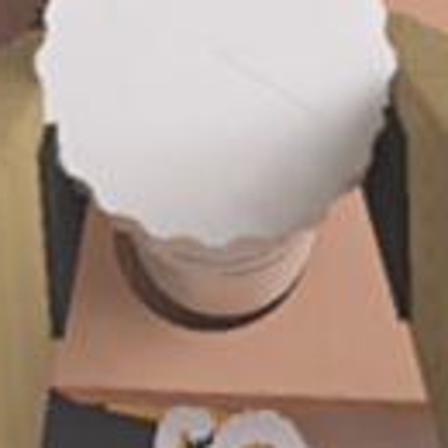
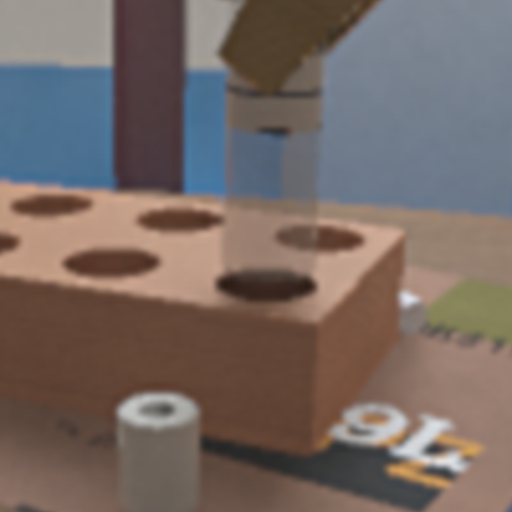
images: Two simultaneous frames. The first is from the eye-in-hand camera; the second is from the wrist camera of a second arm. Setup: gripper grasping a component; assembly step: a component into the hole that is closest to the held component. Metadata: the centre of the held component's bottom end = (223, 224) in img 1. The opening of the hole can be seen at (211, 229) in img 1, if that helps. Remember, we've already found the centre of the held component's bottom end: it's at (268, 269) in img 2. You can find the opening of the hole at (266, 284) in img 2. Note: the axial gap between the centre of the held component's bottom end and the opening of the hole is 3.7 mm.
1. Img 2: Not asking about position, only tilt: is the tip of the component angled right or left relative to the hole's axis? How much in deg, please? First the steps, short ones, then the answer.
Tip at (268, 269)
30 mm back along its center line: (272, 156)
If it were straight, that would be at (271, 156)
The difference has a component of 0.9 px right
At about 3.99 px/mm, that's 0.9 / 3.99 = 0.2 mm
Its back end leans asin(0.2 / 30) = 0° that way
Final answer: 0°
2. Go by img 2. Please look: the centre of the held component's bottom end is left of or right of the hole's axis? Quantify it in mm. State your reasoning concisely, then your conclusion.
Tip at (268, 269), hole at (266, 284)
Gap along the axis ≈ 3.7 mm
Pushed straight in, it lands at (268, 282)
Its miss has a component of 2.0 px right
Scale that way ≈ 3.85 px/mm
Offset = 2.0 / 3.85 = 0.5 mm
Final answer: 0.5 mm right
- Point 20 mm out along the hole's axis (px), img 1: (208, 200)
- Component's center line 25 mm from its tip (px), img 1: (221, 187)
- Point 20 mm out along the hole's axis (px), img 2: (268, 210)
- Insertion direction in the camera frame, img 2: [-0.02, 0.89, 0.46]
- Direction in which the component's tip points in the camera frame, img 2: [-0.03, 0.88, 0.47]
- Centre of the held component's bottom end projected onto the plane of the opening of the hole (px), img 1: (224, 229)
